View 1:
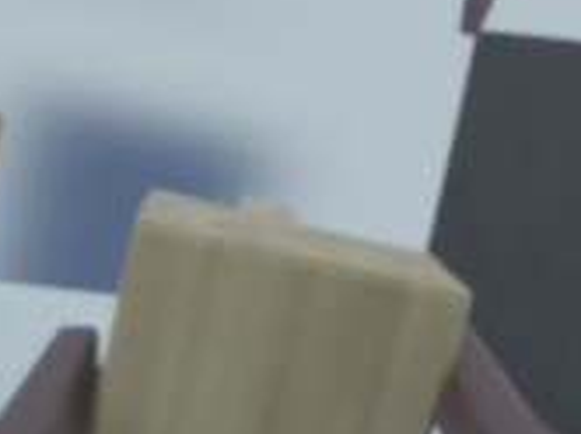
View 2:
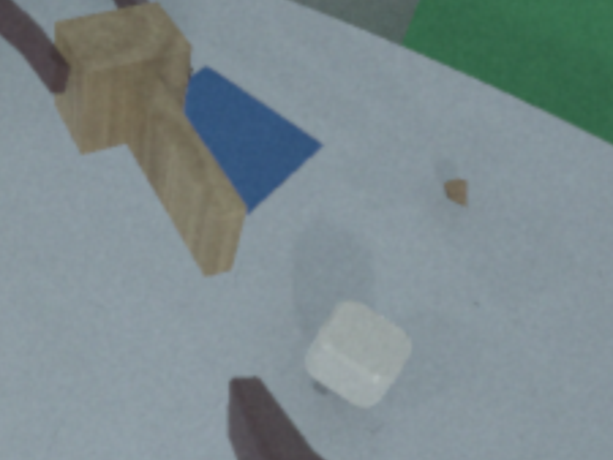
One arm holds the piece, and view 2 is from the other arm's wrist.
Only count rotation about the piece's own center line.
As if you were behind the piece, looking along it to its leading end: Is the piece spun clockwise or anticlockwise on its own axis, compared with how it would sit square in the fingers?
clockwise
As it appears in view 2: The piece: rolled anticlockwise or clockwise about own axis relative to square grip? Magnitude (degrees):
anticlockwise, 14 deg
